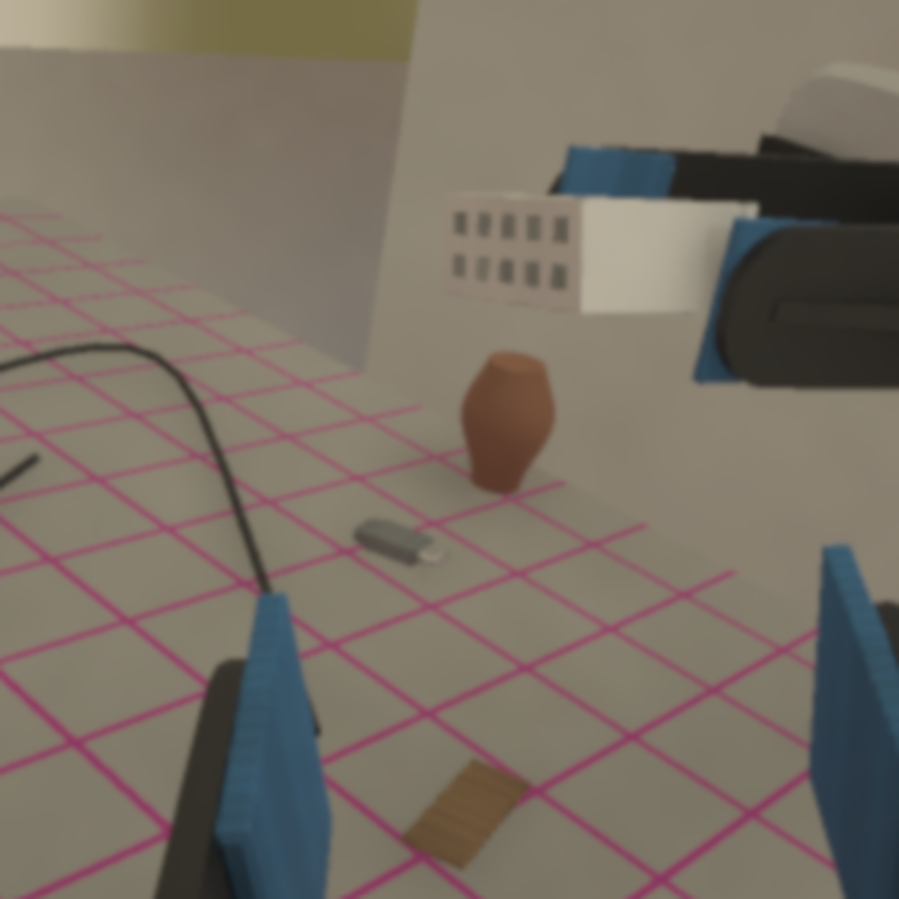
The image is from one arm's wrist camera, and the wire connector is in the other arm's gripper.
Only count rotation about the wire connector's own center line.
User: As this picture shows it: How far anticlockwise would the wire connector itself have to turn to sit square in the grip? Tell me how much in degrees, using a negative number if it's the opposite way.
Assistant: -15
